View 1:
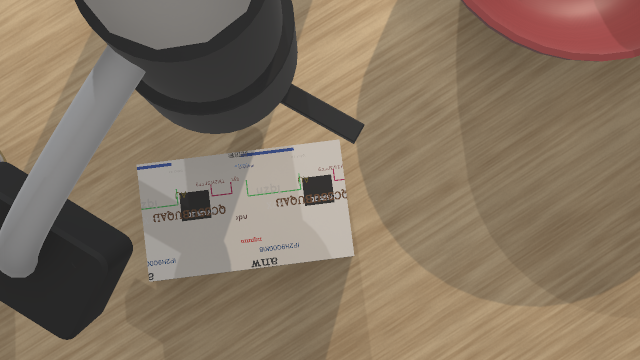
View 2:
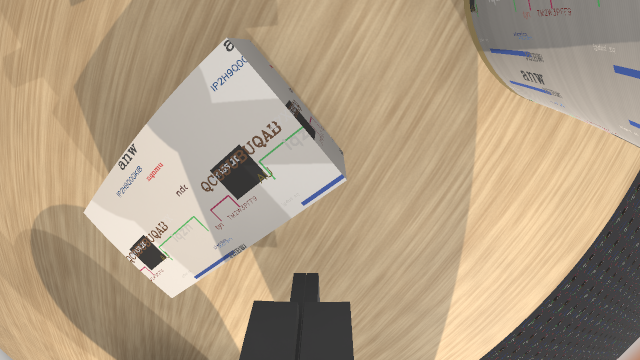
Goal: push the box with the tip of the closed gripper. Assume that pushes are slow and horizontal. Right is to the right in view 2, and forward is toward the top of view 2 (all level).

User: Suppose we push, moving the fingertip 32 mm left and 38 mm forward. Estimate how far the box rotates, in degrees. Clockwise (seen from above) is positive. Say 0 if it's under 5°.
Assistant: 0

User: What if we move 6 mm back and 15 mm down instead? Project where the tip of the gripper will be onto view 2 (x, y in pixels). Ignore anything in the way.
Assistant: (309, 278)

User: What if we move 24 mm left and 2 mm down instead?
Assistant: (252, 286)
